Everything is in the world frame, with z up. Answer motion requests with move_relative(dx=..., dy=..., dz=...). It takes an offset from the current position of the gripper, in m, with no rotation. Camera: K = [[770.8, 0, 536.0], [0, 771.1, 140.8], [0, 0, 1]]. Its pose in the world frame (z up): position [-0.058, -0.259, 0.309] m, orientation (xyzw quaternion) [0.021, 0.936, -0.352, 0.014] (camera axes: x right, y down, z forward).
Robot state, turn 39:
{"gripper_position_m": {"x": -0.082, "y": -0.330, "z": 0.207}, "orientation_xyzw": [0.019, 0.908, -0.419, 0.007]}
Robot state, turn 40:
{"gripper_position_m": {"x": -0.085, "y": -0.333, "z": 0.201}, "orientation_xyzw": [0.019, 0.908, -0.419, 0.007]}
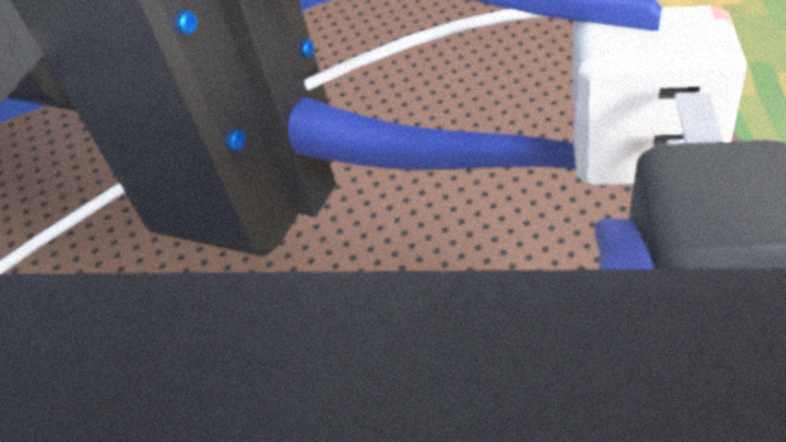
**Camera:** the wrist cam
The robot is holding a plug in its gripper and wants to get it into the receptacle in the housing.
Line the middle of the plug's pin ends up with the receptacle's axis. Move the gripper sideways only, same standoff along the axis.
move_relative(dx=0.001, dy=0.000, dz=-0.006)
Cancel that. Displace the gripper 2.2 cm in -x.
move_relative(dx=-0.022, dy=0.000, dz=0.000)
